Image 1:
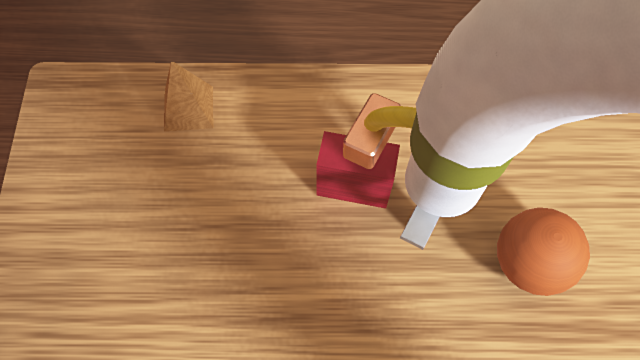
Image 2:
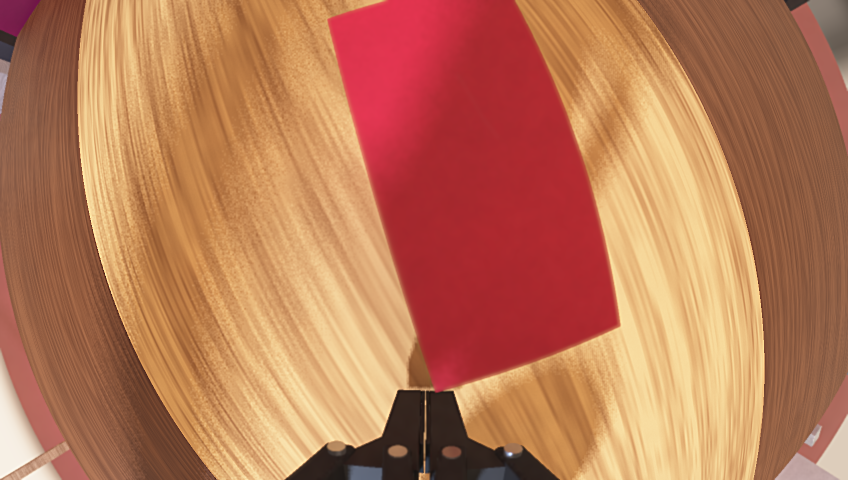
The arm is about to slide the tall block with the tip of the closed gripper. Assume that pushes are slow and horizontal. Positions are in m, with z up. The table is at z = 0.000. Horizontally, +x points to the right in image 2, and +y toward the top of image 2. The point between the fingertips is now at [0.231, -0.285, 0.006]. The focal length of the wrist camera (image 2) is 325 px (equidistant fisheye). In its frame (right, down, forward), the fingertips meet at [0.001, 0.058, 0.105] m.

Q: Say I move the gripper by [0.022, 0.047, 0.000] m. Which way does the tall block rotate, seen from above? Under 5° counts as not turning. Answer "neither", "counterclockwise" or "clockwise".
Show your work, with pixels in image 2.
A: The push goes from [425, 404] to [493, 274].
In image 2, it goes mostly up.
The center of mass is at [459, 187]. Projected to the push's height, it's at [451, 197].
The push's line passes right of the center of mass.
Pushing up, right of the center of mass, turns it counterclockwise.
Answer: counterclockwise

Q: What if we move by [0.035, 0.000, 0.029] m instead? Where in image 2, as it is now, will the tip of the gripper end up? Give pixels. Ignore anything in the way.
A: [546, 445]

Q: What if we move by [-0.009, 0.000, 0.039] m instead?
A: [387, 475]
